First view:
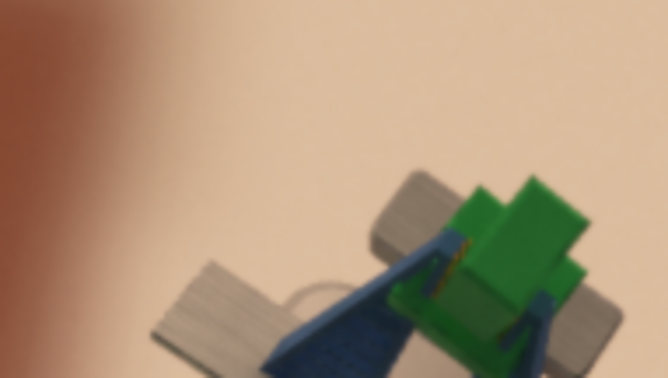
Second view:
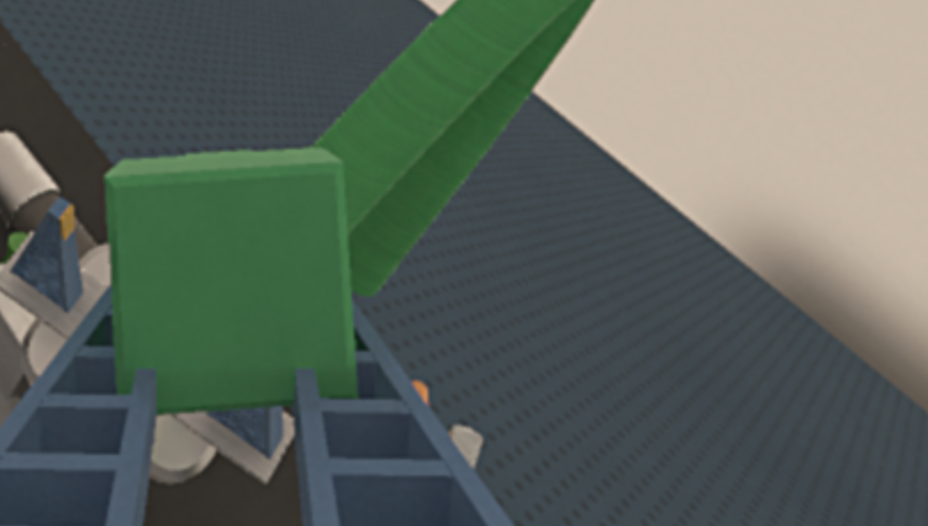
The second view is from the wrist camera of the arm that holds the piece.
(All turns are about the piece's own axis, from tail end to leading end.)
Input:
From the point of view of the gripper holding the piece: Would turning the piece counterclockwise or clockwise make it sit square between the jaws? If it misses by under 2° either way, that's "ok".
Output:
clockwise
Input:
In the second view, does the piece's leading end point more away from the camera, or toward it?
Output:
away
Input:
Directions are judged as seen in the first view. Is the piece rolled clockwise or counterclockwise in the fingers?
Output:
clockwise
